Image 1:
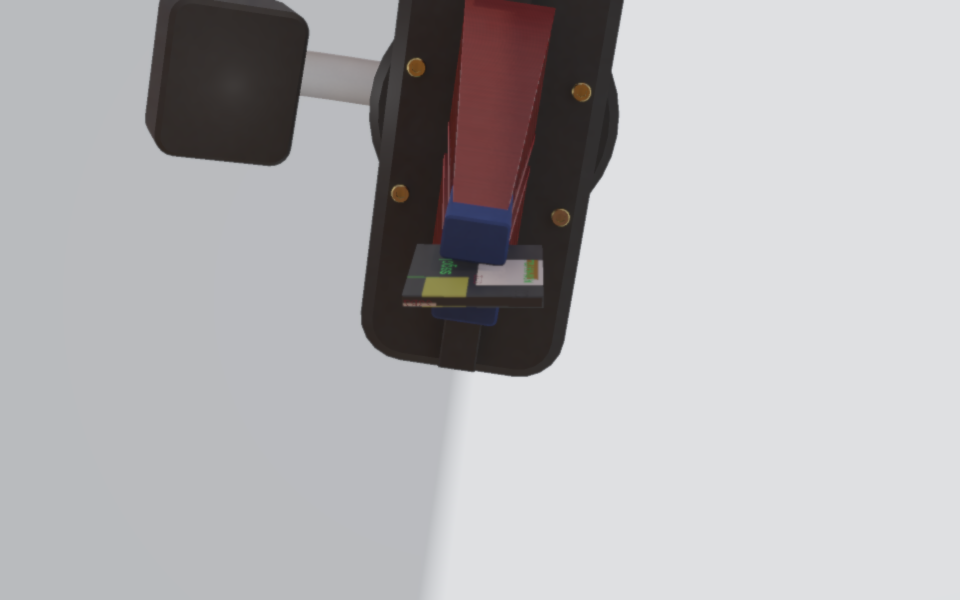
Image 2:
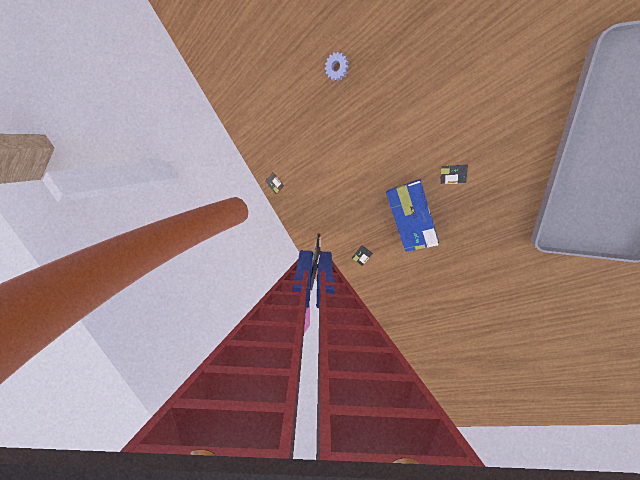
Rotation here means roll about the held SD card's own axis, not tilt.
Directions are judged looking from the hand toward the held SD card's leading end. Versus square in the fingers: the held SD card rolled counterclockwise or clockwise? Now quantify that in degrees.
8° clockwise
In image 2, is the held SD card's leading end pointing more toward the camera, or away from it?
Away
